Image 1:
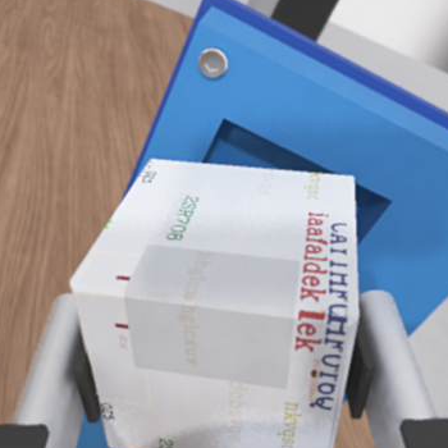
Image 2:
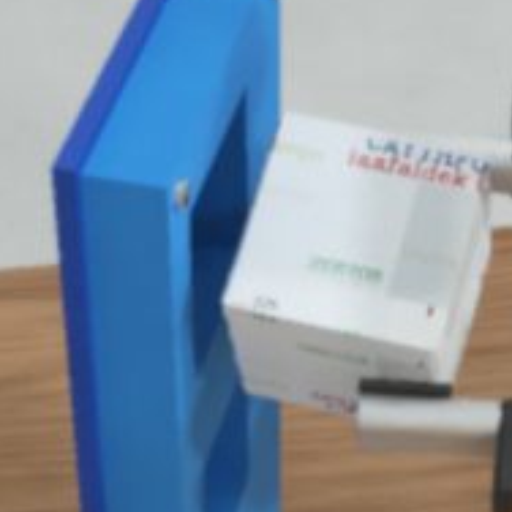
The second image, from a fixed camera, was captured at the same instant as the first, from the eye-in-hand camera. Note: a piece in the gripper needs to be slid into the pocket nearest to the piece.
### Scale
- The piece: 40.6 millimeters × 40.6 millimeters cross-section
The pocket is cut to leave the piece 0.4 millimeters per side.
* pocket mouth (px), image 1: (266, 230)
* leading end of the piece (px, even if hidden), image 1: (247, 246)
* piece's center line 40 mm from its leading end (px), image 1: (210, 395)
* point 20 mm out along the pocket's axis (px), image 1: (259, 284)
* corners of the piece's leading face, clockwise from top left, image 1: (156, 161), (348, 177), (326, 320), (169, 301)
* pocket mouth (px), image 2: (220, 234)
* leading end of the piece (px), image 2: (260, 255)
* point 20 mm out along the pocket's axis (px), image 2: (321, 250)
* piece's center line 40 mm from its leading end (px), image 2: (463, 299)
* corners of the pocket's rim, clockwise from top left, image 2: (246, 84), (248, 251), (194, 383), (188, 214)
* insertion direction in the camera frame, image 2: [-0.97, -0.17, 0.18]
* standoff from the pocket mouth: 8.8 mm
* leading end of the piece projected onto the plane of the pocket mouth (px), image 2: (215, 248)
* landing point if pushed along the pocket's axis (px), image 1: (251, 225)
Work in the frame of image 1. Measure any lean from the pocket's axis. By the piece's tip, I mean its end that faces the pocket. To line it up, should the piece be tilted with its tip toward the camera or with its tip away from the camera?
Tilt it 2° with its tip away from the camera.
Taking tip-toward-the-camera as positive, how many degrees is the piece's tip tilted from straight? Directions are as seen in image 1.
2 degrees
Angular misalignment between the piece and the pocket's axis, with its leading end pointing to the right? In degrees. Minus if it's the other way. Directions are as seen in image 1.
3
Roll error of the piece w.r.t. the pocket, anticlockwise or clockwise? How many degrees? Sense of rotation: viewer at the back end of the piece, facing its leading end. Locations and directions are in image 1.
anticlockwise, 25°
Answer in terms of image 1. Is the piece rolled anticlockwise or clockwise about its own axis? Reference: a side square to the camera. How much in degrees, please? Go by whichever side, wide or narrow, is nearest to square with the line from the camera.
anticlockwise, 10°
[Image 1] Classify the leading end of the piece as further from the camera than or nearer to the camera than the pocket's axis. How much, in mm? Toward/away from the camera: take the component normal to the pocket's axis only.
nearer, 0.8 mm
